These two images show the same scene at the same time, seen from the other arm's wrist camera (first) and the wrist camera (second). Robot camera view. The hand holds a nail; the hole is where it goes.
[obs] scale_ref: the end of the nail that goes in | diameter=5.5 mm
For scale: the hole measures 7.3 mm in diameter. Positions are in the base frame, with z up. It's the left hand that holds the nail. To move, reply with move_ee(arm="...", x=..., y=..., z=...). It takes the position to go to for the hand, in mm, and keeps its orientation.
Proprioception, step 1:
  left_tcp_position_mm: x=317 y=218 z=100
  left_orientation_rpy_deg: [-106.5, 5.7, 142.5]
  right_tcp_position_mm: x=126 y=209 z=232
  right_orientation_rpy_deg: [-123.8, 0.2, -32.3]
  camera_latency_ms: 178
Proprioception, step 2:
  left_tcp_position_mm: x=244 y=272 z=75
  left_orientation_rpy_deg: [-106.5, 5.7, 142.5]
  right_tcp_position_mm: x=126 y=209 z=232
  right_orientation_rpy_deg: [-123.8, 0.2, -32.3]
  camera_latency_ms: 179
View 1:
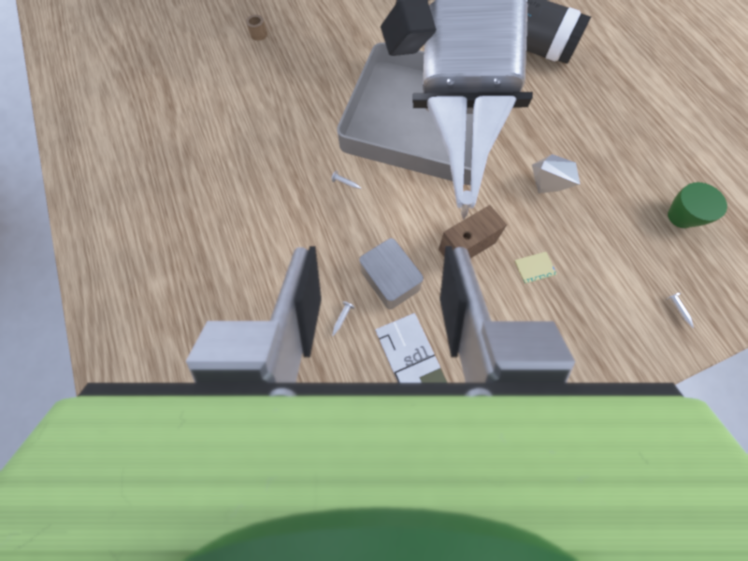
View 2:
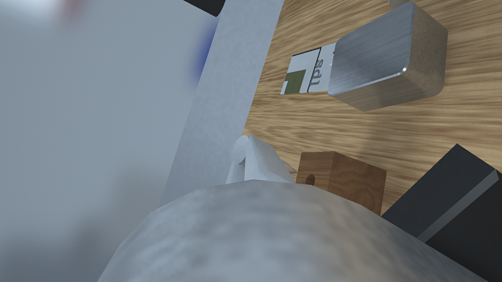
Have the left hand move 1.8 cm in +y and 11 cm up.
move_ee(arm="left", x=244, y=290, z=185)
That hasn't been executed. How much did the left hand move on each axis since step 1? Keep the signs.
x=-73 y=54 z=-25
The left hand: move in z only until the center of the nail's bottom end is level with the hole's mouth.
move_ee(arm="left", x=244, y=272, z=60)
